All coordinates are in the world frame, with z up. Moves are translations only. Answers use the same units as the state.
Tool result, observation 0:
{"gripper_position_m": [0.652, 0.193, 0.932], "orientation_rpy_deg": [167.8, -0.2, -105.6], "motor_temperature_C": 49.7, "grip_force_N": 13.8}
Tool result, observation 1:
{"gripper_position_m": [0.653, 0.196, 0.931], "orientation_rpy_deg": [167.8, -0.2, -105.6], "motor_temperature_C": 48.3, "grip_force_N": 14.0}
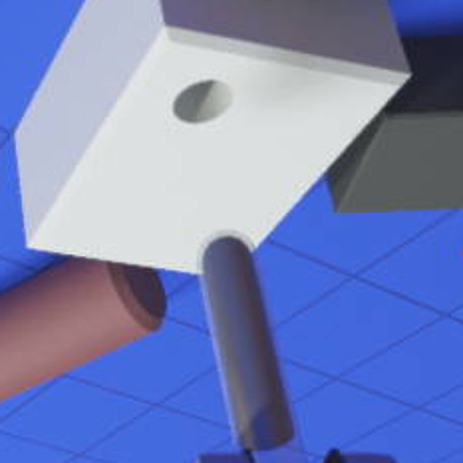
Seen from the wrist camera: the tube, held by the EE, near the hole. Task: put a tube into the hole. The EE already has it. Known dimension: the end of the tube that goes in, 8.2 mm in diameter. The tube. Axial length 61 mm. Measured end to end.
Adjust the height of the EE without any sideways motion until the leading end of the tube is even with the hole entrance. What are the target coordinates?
[0.653, 0.196, 0.908]
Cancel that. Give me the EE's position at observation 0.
[0.652, 0.193, 0.932]
